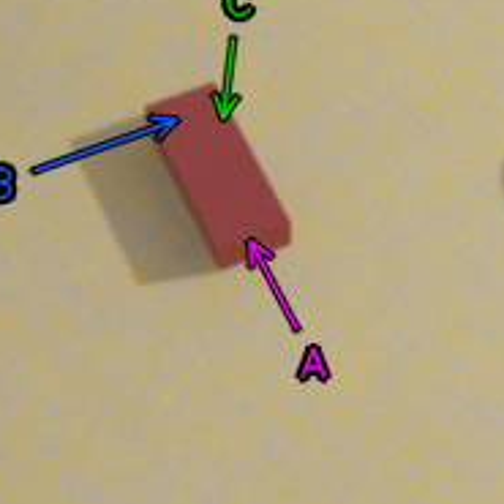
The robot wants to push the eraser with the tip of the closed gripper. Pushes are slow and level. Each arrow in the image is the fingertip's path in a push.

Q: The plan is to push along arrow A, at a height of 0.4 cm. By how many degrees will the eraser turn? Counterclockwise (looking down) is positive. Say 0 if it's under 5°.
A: 0
